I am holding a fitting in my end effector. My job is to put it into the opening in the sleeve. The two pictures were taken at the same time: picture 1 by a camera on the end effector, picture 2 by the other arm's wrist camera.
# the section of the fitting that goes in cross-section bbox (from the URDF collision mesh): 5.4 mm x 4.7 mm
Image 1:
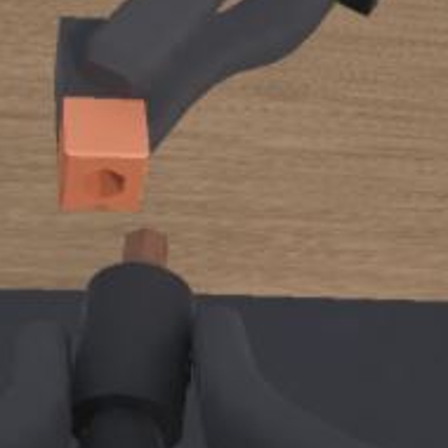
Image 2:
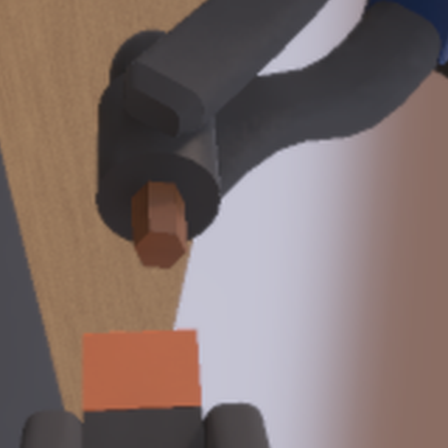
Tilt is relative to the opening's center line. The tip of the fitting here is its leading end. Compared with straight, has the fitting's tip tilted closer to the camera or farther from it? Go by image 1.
Farther from the camera.

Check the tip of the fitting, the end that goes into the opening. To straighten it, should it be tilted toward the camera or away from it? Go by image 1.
Toward the camera

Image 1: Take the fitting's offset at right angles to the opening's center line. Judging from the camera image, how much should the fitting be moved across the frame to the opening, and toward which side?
4.6 mm toward the left

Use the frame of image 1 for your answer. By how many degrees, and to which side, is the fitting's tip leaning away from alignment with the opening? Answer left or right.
9.2 degrees, right

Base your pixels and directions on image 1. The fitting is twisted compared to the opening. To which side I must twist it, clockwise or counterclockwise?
Clockwise

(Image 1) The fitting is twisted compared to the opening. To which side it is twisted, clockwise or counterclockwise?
Counterclockwise

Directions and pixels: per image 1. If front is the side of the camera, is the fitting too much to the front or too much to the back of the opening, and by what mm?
Too much to the front, 1.5 mm.
